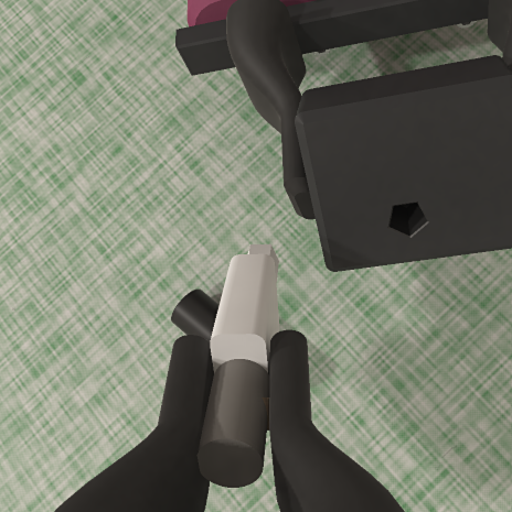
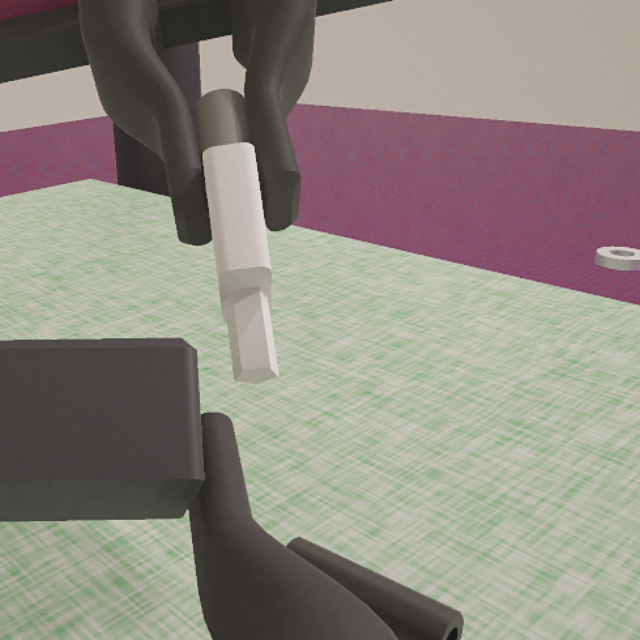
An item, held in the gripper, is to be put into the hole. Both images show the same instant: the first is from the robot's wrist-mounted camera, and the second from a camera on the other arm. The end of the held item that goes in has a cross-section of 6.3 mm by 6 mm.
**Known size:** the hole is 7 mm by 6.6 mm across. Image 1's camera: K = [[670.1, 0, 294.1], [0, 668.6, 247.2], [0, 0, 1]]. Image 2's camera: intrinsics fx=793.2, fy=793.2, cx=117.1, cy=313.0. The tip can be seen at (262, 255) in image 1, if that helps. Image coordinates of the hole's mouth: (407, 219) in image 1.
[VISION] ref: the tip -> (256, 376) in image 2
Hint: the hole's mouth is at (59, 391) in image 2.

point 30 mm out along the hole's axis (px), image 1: (419, 312)
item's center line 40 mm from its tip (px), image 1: (237, 416)
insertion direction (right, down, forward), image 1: [0.09, -0.48, 0.87]
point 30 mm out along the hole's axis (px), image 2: (61, 198)
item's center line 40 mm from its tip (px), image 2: (225, 146)
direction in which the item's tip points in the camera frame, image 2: [0.05, 0.90, -0.44]
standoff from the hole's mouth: 2.3 mm
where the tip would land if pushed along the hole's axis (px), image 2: (257, 392)
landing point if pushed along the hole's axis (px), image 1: (263, 249)

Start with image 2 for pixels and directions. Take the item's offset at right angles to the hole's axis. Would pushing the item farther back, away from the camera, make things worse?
Yes

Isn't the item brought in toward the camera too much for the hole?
No

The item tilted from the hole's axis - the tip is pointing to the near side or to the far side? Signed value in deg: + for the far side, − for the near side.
-4.4

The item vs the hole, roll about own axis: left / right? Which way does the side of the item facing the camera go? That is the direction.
left

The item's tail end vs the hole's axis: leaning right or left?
left

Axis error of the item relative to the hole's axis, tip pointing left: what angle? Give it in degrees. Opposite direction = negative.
-2.1

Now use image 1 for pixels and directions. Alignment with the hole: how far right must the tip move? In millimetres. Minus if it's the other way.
26.0

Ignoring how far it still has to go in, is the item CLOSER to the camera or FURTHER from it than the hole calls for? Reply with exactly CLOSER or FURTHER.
FURTHER

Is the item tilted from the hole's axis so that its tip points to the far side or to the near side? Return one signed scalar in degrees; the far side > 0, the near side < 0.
-3.9
